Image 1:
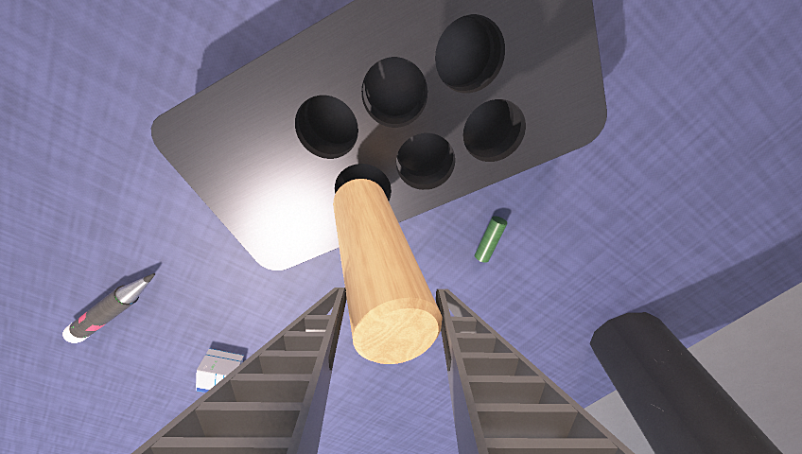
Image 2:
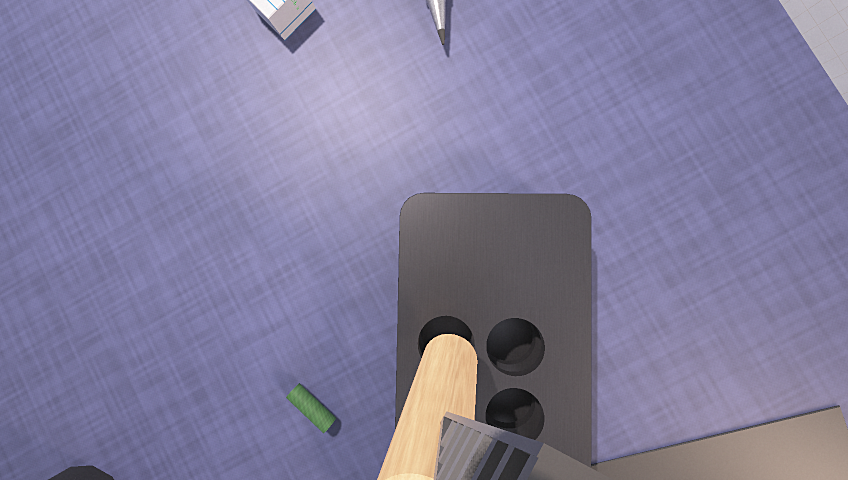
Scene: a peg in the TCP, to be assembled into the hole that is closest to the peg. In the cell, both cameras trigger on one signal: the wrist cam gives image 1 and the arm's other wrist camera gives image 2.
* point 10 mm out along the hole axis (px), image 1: (361, 198)
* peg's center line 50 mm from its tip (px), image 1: (377, 260)
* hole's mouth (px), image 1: (363, 190)
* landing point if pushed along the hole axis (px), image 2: (450, 346)
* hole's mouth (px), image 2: (446, 344)
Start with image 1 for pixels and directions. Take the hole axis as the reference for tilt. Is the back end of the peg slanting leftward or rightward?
It slants rightward.
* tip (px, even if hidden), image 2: (450, 357)
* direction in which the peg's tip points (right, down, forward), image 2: [0.18, -0.17, 0.97]
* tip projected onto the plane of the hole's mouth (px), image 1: (363, 186)
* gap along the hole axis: 19 mm
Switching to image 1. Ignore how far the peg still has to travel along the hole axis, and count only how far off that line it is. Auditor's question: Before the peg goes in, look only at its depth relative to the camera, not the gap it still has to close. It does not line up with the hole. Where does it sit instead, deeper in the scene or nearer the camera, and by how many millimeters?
Nearer the camera, 3 mm
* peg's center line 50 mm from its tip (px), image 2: (436, 426)
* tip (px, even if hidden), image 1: (359, 201)
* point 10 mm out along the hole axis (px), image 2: (445, 349)
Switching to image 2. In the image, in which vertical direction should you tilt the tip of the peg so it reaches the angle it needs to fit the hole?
Down
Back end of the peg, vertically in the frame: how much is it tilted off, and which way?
11.6°, down
